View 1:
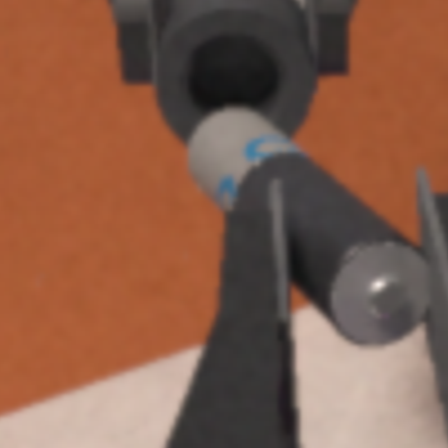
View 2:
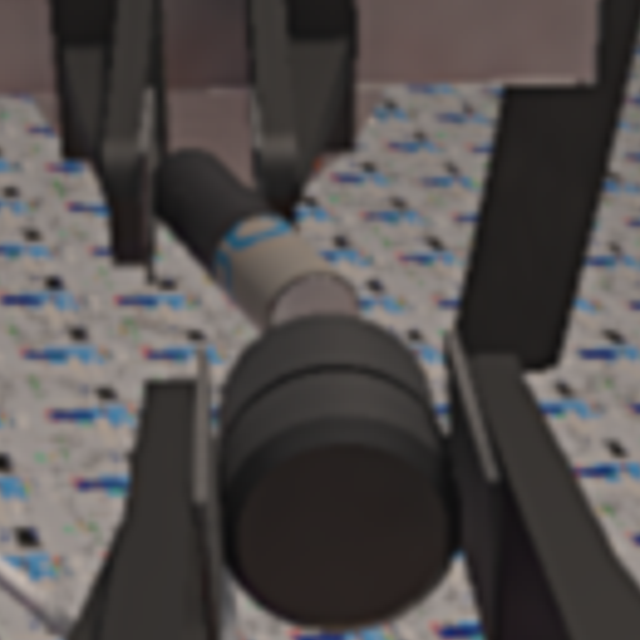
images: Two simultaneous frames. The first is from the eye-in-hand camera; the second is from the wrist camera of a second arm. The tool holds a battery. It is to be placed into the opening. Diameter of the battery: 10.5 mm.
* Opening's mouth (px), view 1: (234, 86)
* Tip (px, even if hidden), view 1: (232, 154)
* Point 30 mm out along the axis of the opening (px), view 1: (233, 176)
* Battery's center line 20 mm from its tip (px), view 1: (292, 210)
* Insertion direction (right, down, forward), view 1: [-0.05, -0.45, 0.89]
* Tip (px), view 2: (315, 320)
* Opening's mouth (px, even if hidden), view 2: (326, 414)
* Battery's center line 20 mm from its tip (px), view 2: (251, 254)
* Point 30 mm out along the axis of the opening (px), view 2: (310, 299)
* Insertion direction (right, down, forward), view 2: [0.05, 0.46, -0.88]
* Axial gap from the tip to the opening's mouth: 23.6 mm
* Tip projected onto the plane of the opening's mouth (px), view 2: (328, 413)
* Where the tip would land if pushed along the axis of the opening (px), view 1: (232, 86)
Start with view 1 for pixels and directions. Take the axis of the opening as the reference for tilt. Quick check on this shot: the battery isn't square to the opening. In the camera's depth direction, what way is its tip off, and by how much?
Away from the camera, 4°
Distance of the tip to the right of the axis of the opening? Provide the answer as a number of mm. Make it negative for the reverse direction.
-0.2
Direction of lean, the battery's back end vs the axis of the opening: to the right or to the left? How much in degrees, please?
18° right
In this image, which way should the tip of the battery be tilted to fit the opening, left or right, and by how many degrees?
Right, 18 degrees
